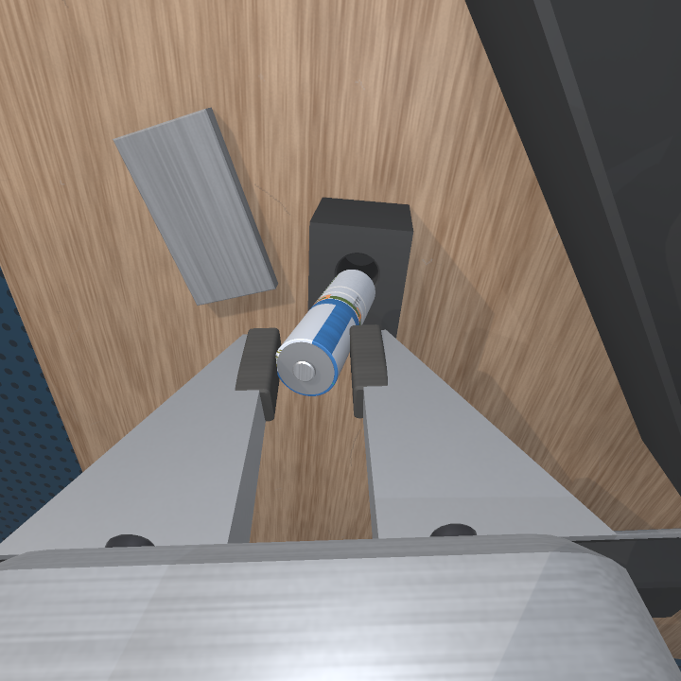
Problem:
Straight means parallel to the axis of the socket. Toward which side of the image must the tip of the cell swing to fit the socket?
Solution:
Left

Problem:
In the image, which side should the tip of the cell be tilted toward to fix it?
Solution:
Left

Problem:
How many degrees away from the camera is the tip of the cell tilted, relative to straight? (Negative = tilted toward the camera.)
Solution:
5°

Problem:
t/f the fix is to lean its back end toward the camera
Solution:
false

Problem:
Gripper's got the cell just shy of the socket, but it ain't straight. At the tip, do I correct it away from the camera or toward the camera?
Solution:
Toward
